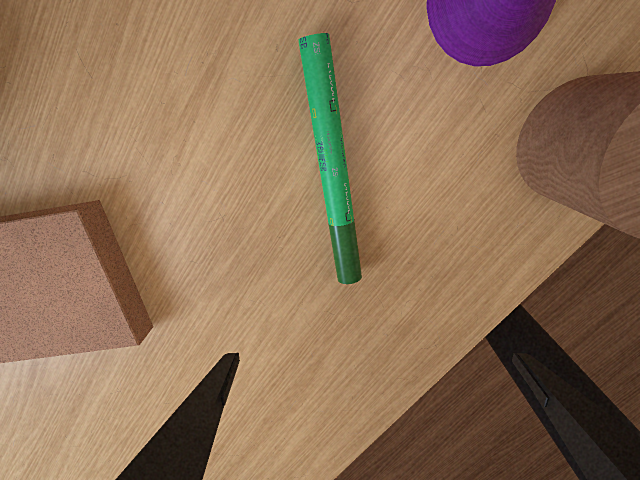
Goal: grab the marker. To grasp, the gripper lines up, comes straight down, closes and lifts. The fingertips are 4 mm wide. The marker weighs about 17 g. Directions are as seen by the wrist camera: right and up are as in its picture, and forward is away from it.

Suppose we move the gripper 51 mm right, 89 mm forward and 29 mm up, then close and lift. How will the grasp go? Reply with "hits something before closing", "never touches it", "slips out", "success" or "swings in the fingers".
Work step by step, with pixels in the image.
Open fingertips: (351, 265) and (514, 264)
Their height above the table: 9 mm
Way in: a finger hits the marker at (348, 272).
Answer: hits something before closing

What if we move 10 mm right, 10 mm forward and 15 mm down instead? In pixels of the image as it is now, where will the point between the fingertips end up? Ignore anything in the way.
(395, 385)

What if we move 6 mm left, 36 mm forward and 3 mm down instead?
(350, 337)
